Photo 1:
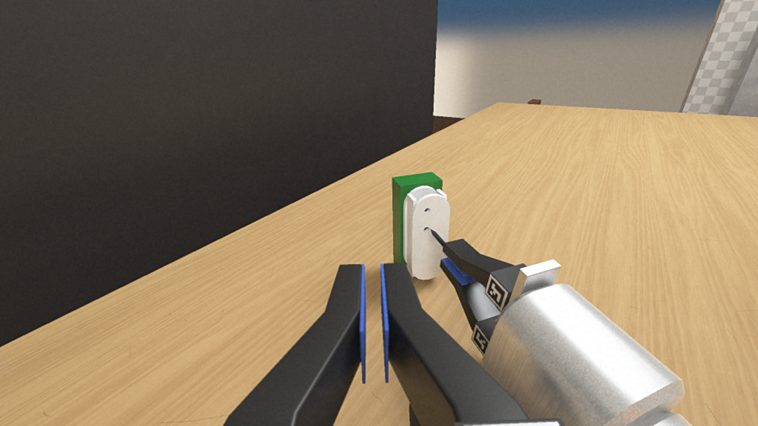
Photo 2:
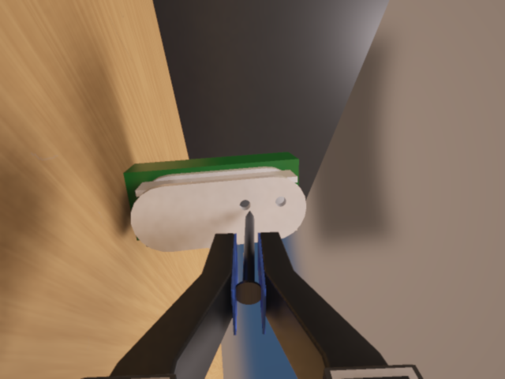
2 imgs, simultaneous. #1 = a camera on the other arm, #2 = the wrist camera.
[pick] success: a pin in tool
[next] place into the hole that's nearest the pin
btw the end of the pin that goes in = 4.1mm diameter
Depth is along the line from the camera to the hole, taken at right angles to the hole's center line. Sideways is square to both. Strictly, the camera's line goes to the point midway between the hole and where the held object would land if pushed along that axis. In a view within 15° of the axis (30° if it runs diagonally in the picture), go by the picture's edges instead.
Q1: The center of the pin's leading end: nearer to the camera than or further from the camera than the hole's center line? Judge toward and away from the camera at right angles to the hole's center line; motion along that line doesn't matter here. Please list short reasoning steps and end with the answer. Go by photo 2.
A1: Photo 2: tip at (249, 211), hole at (245, 205)
Photo 1: tip at (430, 229), hole at (426, 229)
Let g be the gap along the axis, d the offset away from photo 2's camera, and s the offset to the right in photo 2
s ≈ 1.2 mm
In photo 2 it looks 3.4 mm out along the axis: 0.38 g + 0.93 d - 0.01 s = 3.4
In photo 1 it looks 1.8 mm out along the axis: 0.62 g + 0.3 d - 0.73 s = 1.8
Solving: g = 3.2 mm, d = 2.4 mm
Answer: Further

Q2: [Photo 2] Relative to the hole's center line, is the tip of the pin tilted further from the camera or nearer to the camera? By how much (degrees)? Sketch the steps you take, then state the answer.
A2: If it were straight, the pin would be seen about 24° from end-on
It's seen about 29° from end-on
Its rear end leans 29 - 24 = 5° further from the camera, so its tip points nearer to the camera
Answer: Nearer, 5°

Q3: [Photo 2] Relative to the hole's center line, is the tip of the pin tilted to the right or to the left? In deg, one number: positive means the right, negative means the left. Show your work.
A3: Tip at (249, 211)
50 mm back along its center line: (248, 289)
If it were straight, that would be at (271, 273)
The difference has a component of 26.6 px to the left
At about 3.25 px/mm, that's 26.6 / 3.25 = 8.2 mm
Its rear end leans asin(8.2 / 50) = 9° that way, so its tip points to the right
Answer: 9

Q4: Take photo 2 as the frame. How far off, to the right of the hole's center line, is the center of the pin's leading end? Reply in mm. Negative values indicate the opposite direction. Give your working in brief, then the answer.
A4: Tip at (249, 211), hole at (245, 205)
Gap along the axis ≈ 3.3 mm
Pushed straight in, it lands at (248, 208)
Its miss has a component of 2.6 px to the right
Scale that way ≈ 2.06 px/mm
Offset = 2.6 / 2.06 = 1.3 mm
Answer: 1.3

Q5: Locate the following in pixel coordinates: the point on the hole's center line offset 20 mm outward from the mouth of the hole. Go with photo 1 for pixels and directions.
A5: (436, 241)

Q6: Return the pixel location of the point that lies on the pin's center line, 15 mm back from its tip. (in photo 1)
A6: (440, 240)

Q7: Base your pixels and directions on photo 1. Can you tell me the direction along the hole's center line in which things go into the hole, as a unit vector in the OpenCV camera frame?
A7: [-0.28, -0.43, 0.86]

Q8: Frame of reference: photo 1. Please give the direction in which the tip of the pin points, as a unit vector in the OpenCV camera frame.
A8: [-0.38, -0.53, 0.75]

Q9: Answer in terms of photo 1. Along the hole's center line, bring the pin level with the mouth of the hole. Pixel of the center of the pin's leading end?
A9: (428, 227)
